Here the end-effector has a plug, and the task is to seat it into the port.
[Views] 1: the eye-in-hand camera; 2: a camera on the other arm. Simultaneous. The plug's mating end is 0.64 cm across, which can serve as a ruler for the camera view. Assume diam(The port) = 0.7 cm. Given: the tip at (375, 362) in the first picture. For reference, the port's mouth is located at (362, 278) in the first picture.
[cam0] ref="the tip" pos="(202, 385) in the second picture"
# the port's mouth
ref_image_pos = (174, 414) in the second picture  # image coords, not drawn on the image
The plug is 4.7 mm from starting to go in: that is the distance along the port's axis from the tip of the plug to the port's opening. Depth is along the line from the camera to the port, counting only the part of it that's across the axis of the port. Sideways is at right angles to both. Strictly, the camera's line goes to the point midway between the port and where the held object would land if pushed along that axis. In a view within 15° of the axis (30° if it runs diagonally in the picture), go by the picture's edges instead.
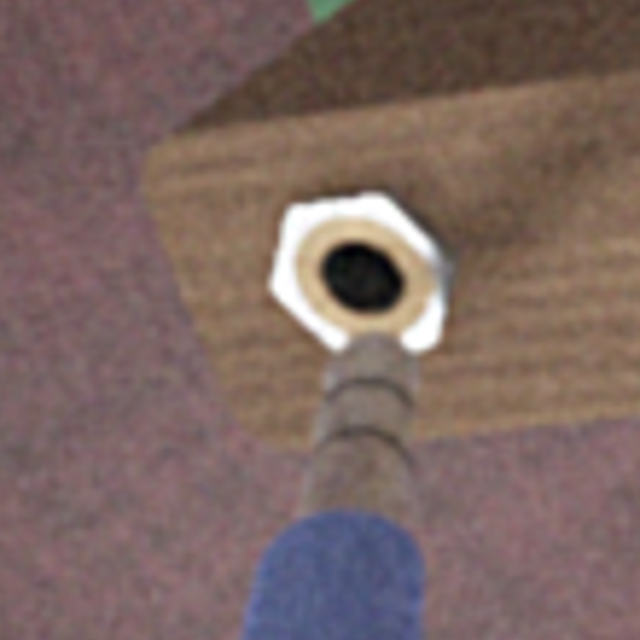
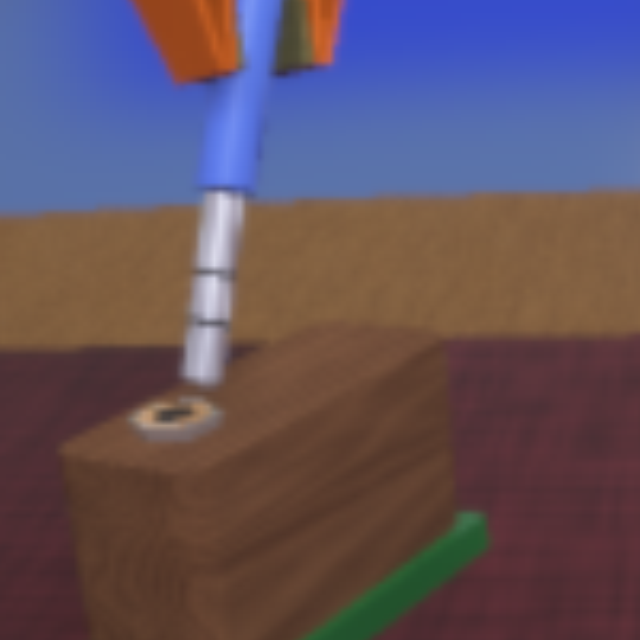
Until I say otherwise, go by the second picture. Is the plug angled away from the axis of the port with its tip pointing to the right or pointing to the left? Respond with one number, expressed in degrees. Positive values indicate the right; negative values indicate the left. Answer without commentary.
-13
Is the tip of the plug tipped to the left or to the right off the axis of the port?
left
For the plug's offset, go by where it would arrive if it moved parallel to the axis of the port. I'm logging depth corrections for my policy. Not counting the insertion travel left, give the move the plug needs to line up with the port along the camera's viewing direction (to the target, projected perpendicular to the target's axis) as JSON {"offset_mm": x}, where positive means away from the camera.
{"offset_mm": 2.1}
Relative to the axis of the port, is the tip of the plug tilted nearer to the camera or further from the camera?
nearer
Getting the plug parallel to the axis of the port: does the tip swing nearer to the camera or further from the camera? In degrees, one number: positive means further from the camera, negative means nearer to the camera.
16
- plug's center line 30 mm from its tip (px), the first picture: (341, 578)
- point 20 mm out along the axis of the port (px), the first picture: (233, 419)
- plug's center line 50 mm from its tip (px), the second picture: (242, 61)
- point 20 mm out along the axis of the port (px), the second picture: (159, 288)
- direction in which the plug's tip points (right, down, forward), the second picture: [-0.11, 0.99, 0.02]
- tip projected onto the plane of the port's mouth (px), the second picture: (205, 414)
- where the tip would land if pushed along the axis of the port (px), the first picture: (400, 331)
